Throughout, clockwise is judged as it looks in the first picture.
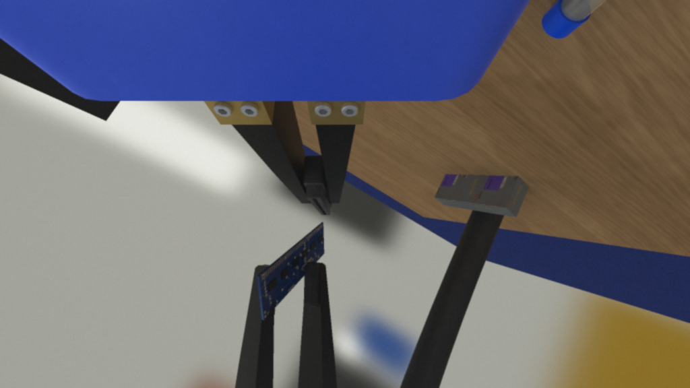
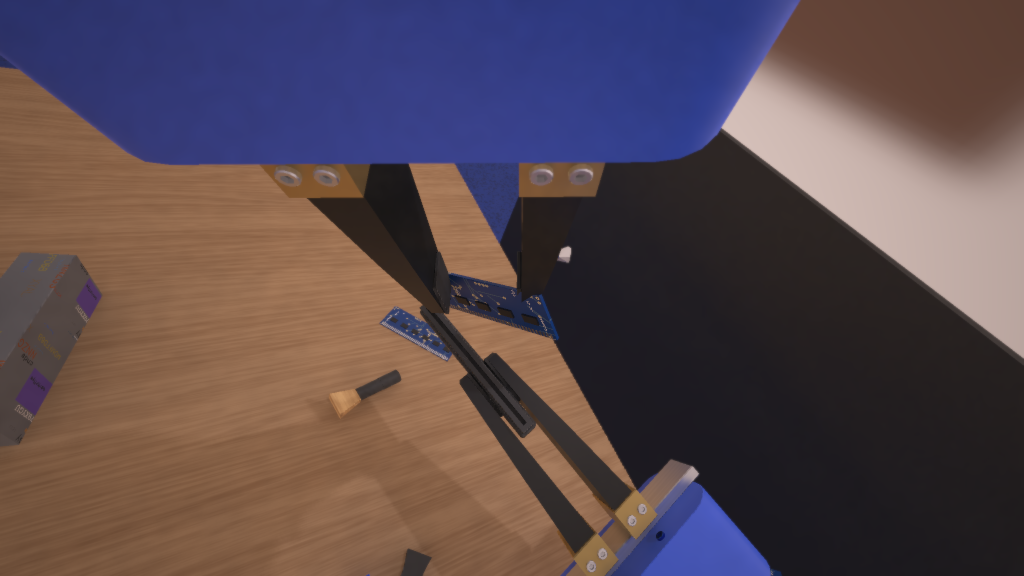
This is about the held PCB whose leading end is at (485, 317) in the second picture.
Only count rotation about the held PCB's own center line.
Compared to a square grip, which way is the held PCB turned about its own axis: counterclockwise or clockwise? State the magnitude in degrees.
Counterclockwise, 31 deg
